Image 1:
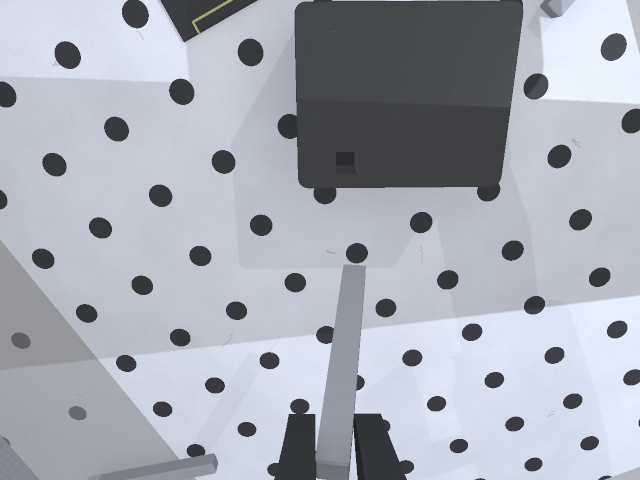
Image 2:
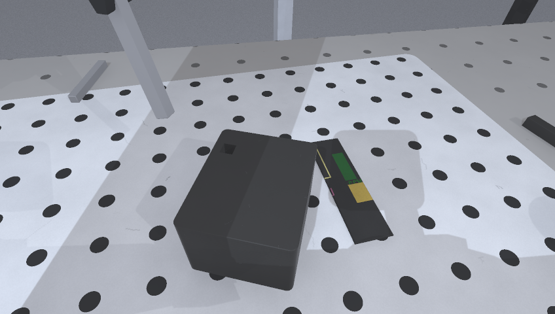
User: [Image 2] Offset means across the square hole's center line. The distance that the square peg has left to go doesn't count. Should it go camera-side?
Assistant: Yes.
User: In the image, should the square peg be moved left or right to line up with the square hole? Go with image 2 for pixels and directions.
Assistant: Right
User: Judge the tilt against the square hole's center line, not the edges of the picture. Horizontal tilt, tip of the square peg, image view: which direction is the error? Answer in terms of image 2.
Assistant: Right
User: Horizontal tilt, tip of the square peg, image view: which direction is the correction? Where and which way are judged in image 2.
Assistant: Left
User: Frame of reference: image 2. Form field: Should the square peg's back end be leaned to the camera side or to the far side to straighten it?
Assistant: The back end should be leaned 15° to the camera side.
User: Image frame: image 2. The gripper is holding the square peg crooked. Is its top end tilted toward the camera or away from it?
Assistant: away
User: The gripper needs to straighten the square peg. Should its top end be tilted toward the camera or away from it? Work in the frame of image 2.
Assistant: toward
